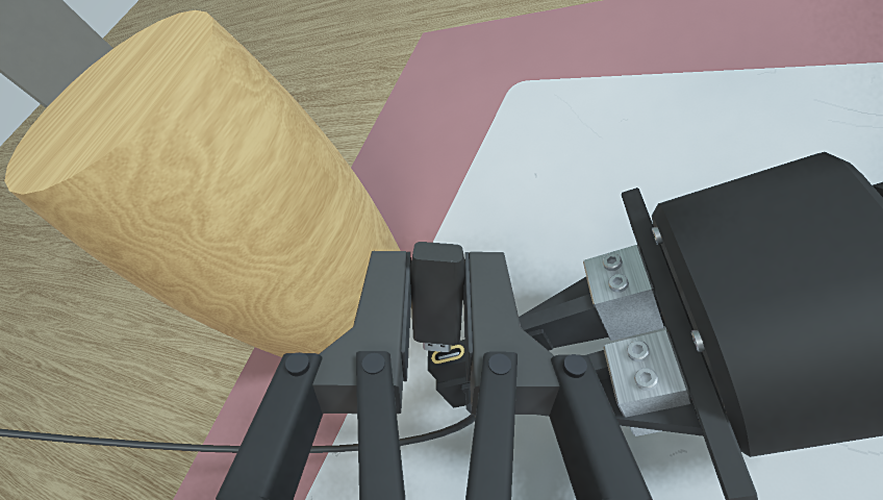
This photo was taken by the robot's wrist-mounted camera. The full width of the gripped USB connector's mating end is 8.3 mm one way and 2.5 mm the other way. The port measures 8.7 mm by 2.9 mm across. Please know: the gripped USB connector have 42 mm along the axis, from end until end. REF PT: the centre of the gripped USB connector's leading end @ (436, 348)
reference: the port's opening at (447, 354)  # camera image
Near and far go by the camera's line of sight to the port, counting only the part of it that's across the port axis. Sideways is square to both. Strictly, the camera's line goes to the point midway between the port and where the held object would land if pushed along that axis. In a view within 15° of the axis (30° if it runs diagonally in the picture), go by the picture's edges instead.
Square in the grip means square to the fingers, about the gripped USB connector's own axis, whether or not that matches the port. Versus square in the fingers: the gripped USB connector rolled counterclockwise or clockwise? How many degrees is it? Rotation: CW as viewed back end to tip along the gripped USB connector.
Clockwise, 5 degrees
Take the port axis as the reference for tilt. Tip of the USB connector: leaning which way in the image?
Left
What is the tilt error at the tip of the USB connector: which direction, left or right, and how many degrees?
Left, 20°
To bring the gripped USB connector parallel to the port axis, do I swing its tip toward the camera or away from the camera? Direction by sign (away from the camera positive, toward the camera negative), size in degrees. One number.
-15
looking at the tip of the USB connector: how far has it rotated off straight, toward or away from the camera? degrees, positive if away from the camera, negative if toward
+15°
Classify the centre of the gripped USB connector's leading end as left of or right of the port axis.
Left
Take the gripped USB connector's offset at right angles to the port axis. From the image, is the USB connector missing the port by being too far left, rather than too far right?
Yes
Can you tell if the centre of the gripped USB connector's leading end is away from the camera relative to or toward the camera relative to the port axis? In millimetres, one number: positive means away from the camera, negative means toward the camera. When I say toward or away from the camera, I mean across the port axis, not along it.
-0.5
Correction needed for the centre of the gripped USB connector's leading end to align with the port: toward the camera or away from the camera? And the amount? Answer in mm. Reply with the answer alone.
Away, 0.5 mm
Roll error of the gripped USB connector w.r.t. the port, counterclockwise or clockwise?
Clockwise
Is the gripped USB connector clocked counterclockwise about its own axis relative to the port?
No
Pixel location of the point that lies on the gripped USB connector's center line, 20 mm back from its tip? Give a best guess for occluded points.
(437, 307)
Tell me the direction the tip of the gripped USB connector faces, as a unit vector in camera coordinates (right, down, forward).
[-0.02, 0.68, 0.73]
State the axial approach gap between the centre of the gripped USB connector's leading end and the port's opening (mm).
6.0 mm
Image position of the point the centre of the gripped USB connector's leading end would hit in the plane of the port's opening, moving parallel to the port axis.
(445, 358)
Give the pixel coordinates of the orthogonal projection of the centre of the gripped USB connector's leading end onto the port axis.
(439, 344)
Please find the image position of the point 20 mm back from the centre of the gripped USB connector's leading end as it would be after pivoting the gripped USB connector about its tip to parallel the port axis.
(405, 310)
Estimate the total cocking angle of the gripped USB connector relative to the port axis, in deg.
25 degrees
